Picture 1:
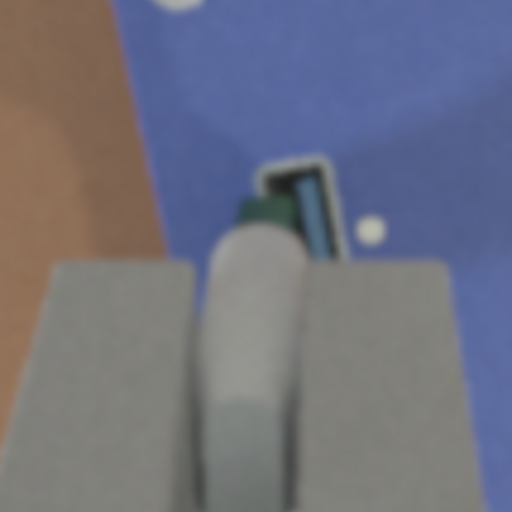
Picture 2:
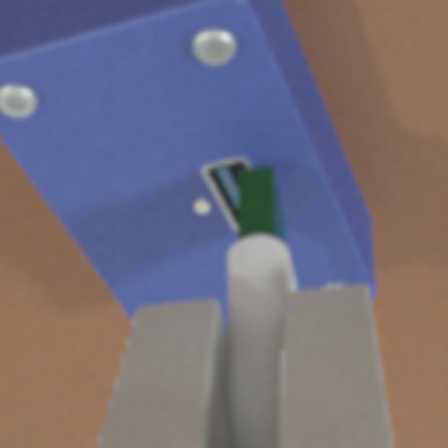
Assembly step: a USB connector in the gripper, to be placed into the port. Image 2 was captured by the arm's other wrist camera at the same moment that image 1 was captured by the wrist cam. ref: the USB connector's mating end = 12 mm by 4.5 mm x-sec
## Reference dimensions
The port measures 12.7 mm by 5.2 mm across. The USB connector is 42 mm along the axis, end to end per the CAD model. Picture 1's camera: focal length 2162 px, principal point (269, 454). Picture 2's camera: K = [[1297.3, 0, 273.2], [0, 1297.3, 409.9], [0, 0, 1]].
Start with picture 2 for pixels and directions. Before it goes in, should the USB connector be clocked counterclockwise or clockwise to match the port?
counterclockwise

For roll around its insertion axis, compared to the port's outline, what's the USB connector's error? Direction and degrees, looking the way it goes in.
Clockwise 10°

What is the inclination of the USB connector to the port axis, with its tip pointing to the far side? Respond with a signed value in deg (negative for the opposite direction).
0

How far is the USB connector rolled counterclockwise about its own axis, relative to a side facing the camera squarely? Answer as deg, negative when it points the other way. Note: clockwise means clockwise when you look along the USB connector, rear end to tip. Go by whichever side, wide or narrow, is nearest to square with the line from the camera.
8

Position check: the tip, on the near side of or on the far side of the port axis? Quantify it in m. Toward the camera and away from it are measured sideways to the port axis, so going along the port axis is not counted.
near side, 0.0020 m

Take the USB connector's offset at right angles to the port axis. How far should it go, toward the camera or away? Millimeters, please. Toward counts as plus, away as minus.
-2.0 mm
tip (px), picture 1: (267, 267)
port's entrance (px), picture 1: (306, 240)
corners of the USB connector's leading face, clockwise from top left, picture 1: (238, 196), (294, 196), (295, 337), (241, 337)
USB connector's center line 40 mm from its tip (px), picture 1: (244, 458)
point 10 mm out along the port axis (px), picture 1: (303, 278)
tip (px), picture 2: (262, 198)
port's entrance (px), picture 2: (240, 195)
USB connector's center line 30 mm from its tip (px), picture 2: (264, 394)
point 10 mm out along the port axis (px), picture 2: (240, 255)
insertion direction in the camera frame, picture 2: [-0.01, -0.84, 0.54]
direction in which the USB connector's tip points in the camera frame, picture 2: [-0.01, -0.84, 0.54]
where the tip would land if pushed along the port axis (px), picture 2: (262, 185)
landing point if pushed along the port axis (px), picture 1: (268, 259)
